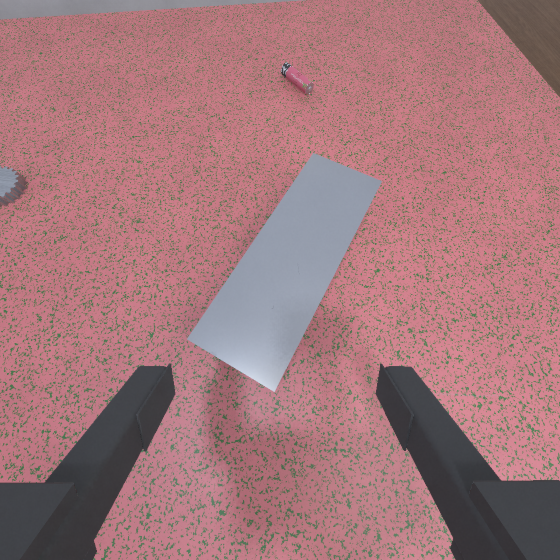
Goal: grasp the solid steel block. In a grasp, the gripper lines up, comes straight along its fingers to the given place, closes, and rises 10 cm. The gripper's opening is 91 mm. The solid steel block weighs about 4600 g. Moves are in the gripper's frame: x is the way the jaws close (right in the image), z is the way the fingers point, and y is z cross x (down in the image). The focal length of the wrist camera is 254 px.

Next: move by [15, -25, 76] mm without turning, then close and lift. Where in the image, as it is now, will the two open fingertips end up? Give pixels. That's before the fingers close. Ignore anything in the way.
[232, 275] and [363, 275]

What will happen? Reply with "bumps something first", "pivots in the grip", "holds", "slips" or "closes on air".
bumps something first
